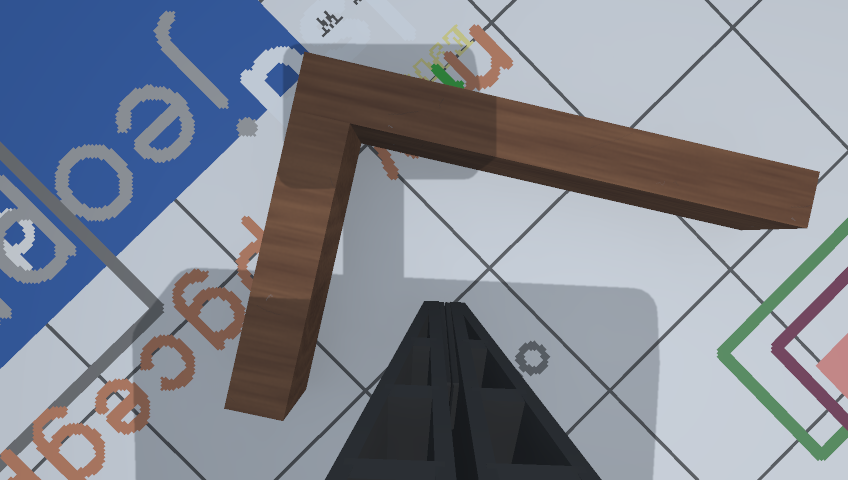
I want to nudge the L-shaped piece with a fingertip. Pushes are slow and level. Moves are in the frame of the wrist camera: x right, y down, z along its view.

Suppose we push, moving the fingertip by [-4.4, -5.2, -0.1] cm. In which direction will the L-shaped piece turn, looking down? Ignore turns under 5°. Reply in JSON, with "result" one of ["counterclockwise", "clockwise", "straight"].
{"result": "clockwise"}
